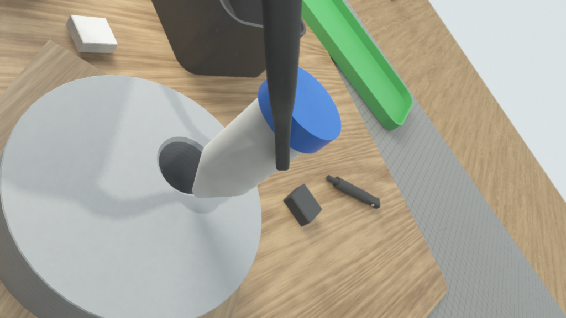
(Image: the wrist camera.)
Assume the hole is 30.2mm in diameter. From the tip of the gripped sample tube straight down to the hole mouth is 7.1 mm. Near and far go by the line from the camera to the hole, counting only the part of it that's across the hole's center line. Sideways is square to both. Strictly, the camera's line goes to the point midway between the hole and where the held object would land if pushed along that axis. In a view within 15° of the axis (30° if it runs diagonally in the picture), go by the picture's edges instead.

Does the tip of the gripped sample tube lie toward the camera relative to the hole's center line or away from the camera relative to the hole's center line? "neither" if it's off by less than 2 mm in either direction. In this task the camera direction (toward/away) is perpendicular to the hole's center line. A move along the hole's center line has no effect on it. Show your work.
Tip at (198, 191), hole at (188, 165)
Gap along the axis ≈ 7.1 mm
Pushed straight in, it lands at (191, 197)
Its miss has a component of 17.7 px toward the camera
Scale that way ≈ 1.56 px/mm
Offset = 17.7 / 1.56 = 11.3 mm
Answer: toward

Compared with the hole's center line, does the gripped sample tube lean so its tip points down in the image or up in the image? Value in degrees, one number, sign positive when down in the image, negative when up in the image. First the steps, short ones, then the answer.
Tip at (198, 191)
50 mm back along its center line: (262, 139)
If it were straight, that would be at (262, 145)
The difference has a component of 4.1 px up in the image
At about 2.44 px/mm, that's 4.1 / 2.44 = 1.7 mm
Its tail end leans asin(1.7 / 50) = 2° that way, so its tip points down in the image
Answer: 2

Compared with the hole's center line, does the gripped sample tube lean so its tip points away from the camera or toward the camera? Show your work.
If it were straight, the gripped sample tube would be seen about 39° from end-on
It's seen about 42° from end-on
Its tail end leans 42 - 39 = 3° away from the camera, so its tip points toward the camera
Answer: toward

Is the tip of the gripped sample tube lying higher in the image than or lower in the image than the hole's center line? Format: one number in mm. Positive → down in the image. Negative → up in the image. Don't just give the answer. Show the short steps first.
Tip at (198, 191), hole at (188, 165)
Gap along the axis ≈ 7.1 mm
Pushed straight in, it lands at (191, 197)
Its miss has a component of 26.8 px down in the image
Scale that way ≈ 1.98 px/mm
Offset = 26.8 / 1.98 = 13.5 mm
Answer: 13.5

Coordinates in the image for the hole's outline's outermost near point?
(168, 179)

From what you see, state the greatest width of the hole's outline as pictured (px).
59

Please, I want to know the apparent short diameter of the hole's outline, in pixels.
45

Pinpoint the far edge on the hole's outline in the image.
(205, 152)

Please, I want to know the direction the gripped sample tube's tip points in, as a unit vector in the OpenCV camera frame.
[-0.66, 0.48, 0.58]

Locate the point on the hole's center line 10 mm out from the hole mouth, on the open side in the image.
(198, 157)

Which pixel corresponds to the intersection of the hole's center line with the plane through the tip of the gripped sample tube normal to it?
(195, 159)
